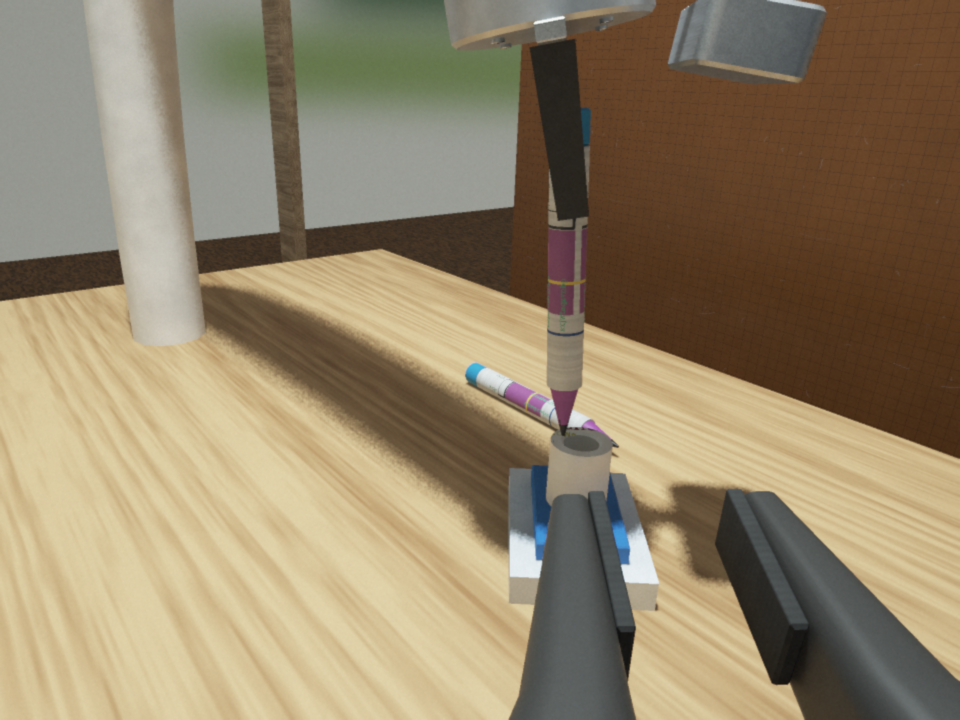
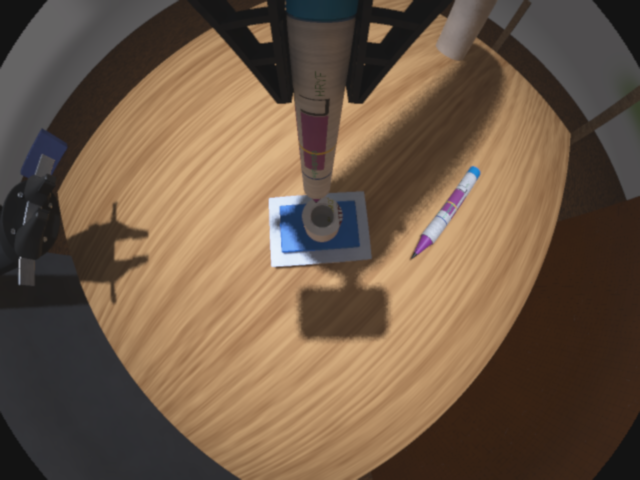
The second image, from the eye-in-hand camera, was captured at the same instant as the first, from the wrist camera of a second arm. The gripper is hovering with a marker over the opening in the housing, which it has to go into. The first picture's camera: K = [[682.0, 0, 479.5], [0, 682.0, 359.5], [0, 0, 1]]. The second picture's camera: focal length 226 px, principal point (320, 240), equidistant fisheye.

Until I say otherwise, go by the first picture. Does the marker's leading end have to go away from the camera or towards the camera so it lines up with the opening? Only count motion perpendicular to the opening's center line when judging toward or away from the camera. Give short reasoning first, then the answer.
The first picture: bottom at (563, 435), opening at (581, 441)
The second picture: bottom at (316, 202), opening at (322, 215)
Let g be the gap along the axis, d the offset away from the first picture's camera, and s the offset to the right in the first picture
s ≈ -8.7 mm
In the first picture it looks 1.7 mm out along the axis: 0.88 g + 0.47 d + 0.01 s = 1.7
In the second picture it looks -4.7 mm across the axis (right is positive): 1.0 d - 0.01 s = -4.7
Solving: g = 4.6 mm, d = -4.8 mm
Answer: away
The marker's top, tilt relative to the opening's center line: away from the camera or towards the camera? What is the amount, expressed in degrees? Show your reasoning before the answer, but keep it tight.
If it were straight, the marker would be seen about 62° from end-on
It's seen about 63° from end-on
Its top leans 63 - 62 = 1° away from the camera, so its bottom points towards the camera
Answer: away, 1 degree
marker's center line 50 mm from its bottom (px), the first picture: (565, 333)
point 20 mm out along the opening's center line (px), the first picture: (585, 403)
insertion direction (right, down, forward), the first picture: [-0.03, 0.93, 0.37]
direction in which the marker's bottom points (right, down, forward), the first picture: [0.02, 0.94, 0.35]
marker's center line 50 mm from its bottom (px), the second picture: (317, 166)
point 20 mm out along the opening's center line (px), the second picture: (322, 208)
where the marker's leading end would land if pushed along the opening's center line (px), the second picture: (316, 203)
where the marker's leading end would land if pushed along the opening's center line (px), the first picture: (562, 444)
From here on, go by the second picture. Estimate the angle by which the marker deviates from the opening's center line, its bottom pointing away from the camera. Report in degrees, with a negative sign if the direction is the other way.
-3
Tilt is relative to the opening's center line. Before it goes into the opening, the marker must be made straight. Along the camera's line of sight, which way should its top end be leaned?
Toward the camera
